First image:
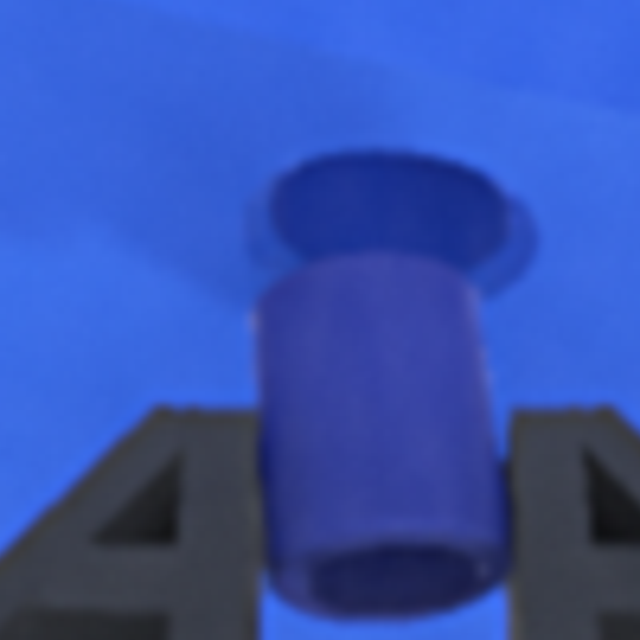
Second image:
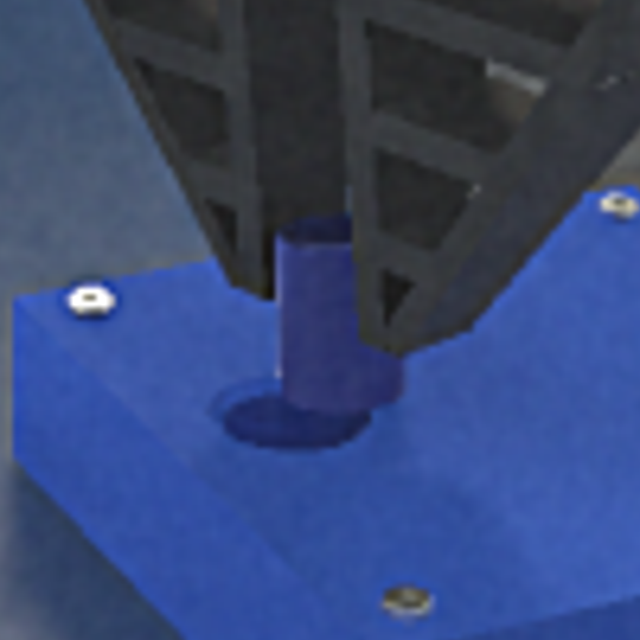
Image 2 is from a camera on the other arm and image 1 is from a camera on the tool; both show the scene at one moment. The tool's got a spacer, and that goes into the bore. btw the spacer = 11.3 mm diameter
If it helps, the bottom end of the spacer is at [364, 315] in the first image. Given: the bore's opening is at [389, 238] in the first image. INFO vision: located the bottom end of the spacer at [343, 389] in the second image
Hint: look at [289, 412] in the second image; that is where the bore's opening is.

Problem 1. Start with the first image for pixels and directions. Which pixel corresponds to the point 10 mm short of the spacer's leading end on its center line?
[382, 486]
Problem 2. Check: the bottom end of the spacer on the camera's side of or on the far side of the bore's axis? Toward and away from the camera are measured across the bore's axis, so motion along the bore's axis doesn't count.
far side
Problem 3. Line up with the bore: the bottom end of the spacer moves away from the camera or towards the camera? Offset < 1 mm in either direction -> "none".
towards
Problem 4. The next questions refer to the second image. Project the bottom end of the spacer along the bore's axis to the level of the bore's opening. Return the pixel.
[342, 399]
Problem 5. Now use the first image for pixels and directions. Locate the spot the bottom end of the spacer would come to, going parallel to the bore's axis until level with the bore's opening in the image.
[365, 298]
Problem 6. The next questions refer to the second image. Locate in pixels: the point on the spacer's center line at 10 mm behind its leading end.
[339, 285]
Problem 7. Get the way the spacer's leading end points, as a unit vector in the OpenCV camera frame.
[0.07, 0.84, 0.53]
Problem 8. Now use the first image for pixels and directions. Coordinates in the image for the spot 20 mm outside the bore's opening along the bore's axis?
[361, 604]
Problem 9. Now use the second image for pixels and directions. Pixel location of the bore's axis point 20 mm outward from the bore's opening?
[301, 209]
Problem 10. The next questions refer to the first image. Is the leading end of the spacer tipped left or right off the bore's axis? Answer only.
left
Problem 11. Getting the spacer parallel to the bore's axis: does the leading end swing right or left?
right
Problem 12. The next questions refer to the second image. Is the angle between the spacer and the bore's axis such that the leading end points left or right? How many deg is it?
5 degrees right
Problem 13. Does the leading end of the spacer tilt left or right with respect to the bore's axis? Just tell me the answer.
right
